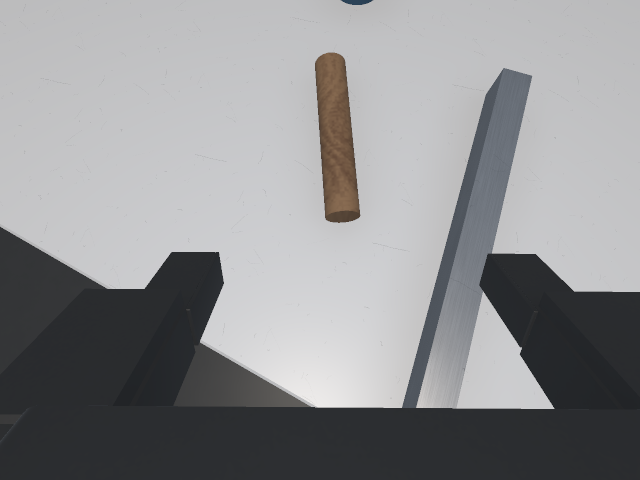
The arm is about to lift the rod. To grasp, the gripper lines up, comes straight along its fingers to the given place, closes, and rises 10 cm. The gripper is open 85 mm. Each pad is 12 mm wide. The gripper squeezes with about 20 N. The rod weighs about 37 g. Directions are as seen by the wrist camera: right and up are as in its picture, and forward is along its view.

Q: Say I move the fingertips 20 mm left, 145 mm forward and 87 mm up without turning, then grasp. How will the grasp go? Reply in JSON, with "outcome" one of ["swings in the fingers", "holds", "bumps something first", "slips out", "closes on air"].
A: {"outcome": "holds"}

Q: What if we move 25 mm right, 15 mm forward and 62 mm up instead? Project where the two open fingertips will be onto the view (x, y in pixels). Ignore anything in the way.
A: (301, 95) and (533, 96)

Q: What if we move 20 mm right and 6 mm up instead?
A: (283, 250) and (545, 252)
